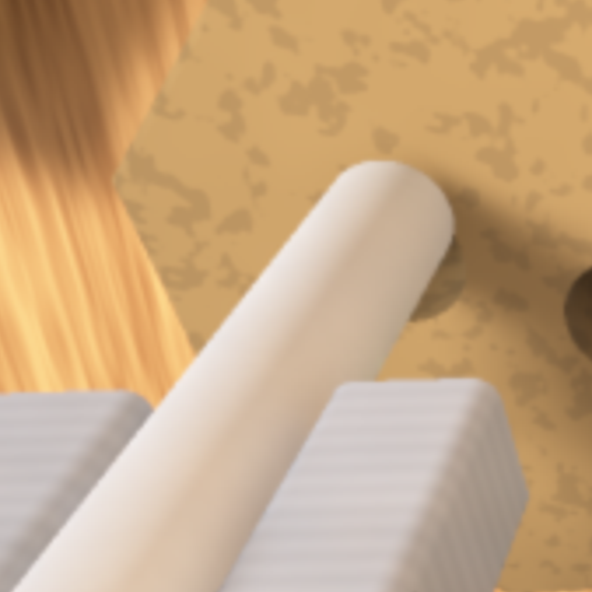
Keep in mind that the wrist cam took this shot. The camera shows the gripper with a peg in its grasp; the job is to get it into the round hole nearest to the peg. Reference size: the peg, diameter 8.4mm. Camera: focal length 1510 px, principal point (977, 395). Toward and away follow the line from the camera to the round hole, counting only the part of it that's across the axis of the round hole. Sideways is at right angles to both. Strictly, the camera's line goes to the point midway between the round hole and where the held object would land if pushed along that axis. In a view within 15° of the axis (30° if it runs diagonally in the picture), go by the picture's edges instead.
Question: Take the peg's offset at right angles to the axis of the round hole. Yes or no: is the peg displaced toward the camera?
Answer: Yes
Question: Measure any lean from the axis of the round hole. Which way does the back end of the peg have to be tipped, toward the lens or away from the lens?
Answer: Away from the lens
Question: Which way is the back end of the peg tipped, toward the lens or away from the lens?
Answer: Toward the lens
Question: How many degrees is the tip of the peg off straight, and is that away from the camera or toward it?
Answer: 7°, away from the camera
